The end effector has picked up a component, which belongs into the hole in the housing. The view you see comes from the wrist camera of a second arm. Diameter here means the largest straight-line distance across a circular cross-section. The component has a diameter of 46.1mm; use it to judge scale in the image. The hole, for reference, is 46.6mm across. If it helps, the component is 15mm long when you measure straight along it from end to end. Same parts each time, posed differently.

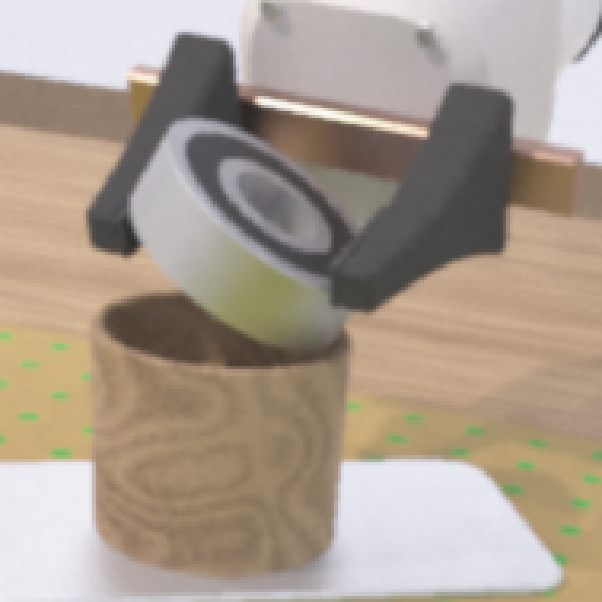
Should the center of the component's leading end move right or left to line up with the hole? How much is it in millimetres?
Left, 2.2 mm
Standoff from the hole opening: 12.0 mm

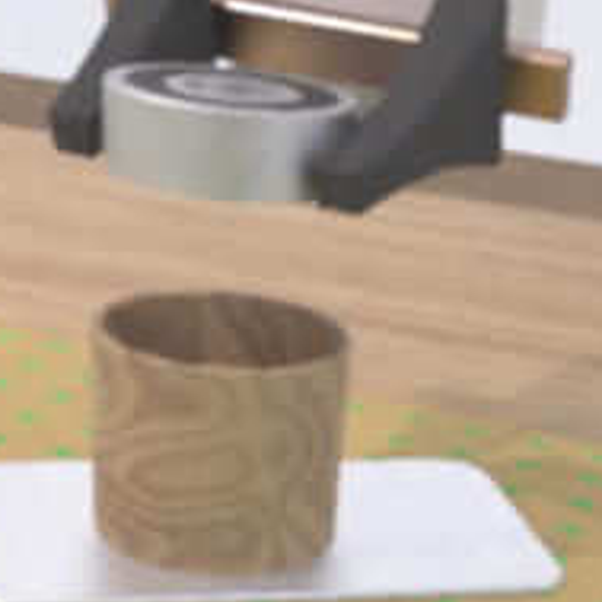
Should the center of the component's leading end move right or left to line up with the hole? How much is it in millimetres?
Left, 0.1 mm
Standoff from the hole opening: 29.1 mm

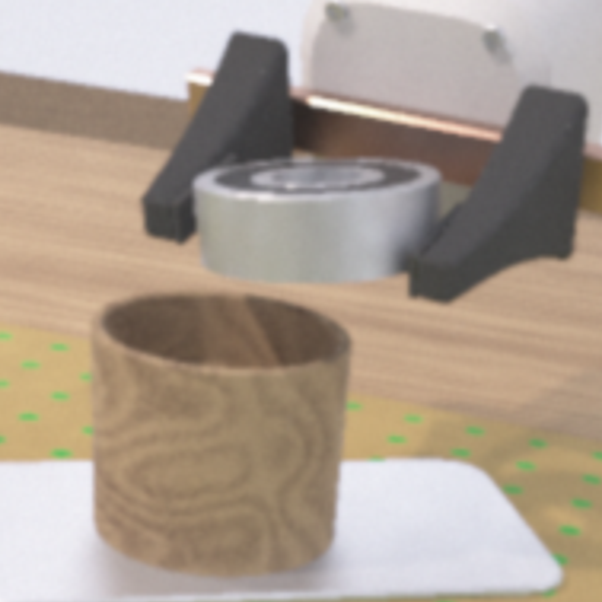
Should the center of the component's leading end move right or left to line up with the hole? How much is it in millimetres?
Left, 18.2 mm
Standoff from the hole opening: 15.7 mm

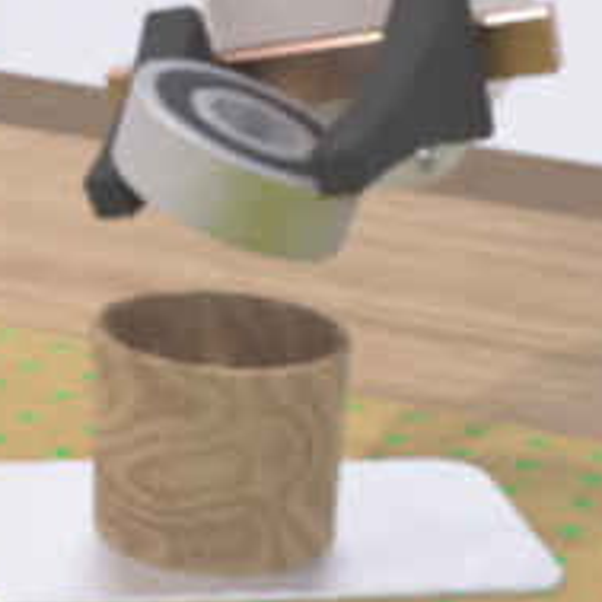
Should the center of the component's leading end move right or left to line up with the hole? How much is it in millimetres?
Left, 0.5 mm
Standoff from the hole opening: 23.6 mm

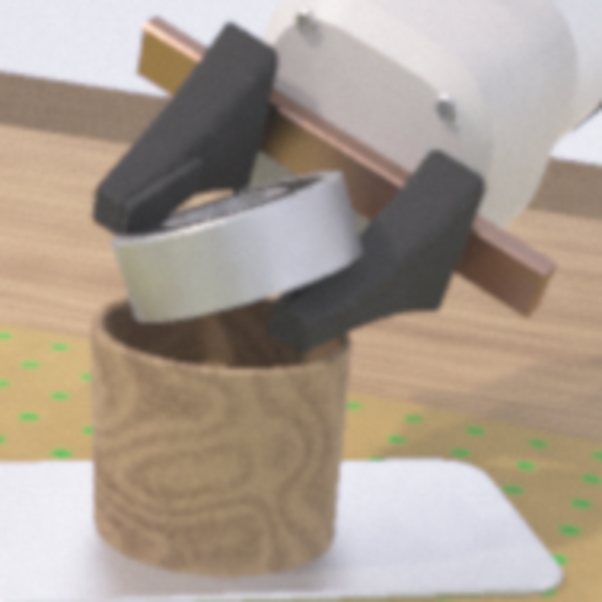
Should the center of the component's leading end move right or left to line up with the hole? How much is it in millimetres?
Left, 4.6 mm
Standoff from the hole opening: 8.7 mm
